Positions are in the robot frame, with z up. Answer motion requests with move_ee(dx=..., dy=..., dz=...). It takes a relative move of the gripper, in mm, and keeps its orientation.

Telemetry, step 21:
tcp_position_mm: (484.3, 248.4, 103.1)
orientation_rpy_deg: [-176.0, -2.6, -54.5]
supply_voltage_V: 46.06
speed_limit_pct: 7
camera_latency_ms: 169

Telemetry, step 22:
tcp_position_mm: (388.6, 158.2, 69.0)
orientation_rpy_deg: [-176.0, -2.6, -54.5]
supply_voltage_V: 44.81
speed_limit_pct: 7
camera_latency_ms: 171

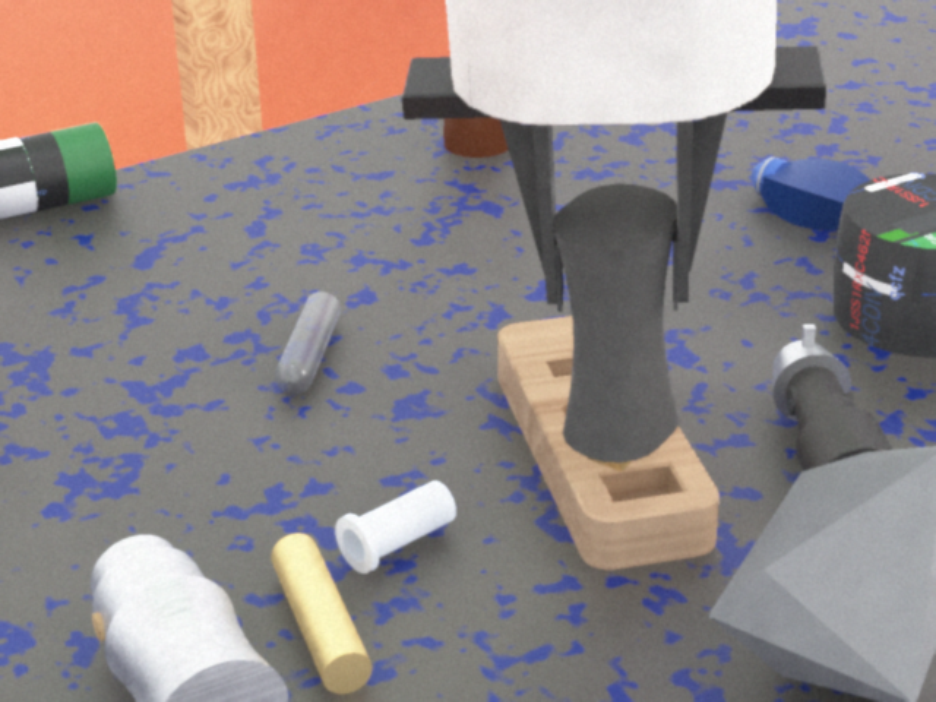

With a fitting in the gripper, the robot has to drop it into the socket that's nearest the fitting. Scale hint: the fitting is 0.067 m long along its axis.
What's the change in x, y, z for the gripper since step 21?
(-95.7, -90.2, -34.1)
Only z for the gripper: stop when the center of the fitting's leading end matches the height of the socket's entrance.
move_ee(dx=0.0, dy=0.0, dz=-10.3)
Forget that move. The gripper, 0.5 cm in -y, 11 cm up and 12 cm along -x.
move_ee(dx=-120.0, dy=-5.0, dz=110.0)
